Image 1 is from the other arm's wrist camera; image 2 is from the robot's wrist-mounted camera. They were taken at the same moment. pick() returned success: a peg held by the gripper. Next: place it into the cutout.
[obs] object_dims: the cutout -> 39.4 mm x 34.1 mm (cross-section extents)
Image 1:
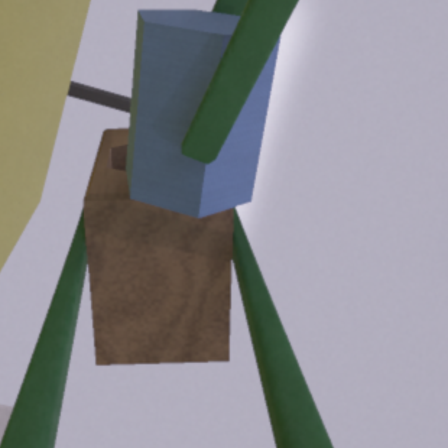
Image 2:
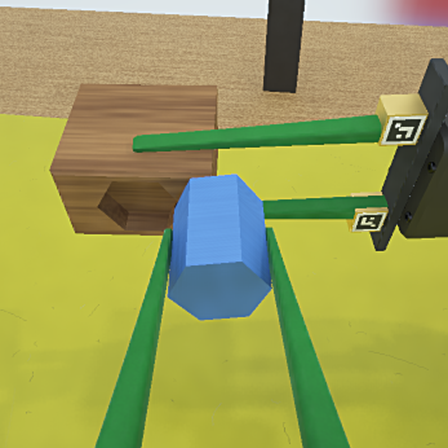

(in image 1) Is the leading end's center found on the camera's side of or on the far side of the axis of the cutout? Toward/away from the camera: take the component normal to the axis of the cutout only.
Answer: Camera's side

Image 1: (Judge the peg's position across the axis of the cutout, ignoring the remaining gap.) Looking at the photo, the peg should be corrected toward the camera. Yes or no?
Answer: No

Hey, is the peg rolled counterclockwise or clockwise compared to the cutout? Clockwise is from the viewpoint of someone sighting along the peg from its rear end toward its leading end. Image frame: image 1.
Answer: Counterclockwise

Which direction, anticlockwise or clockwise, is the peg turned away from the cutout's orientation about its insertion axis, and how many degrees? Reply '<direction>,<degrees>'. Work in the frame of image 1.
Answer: anticlockwise,6.2

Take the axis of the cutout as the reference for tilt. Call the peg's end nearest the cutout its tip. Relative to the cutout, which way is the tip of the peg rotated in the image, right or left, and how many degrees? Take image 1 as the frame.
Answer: Left, 6.6 degrees

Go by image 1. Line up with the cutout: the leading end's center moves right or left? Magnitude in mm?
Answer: Left, 8.5 mm

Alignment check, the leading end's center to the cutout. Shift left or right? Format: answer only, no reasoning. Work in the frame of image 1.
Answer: Left

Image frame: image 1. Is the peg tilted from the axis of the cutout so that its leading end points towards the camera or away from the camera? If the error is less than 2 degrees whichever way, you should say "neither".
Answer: Away

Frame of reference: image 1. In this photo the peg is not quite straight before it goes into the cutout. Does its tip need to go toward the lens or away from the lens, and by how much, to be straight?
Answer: Toward the lens, 2.7°
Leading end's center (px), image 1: (186, 184)
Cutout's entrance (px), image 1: (158, 156)
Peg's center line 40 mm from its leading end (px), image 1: (203, 42)
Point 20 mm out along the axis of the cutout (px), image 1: (156, 99)
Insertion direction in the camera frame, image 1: [0.02, 0.94, 0.34]
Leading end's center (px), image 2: (218, 205)
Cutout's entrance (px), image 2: (140, 208)
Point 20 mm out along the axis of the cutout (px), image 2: (134, 244)
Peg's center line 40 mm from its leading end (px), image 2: (219, 280)
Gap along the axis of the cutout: 4.0 mm
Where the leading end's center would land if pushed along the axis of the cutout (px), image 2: (218, 198)
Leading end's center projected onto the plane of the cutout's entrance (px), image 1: (186, 197)

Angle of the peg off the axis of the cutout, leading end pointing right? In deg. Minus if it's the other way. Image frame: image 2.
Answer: -1.8

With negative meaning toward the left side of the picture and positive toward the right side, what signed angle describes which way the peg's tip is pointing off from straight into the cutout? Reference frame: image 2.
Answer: -1.8°
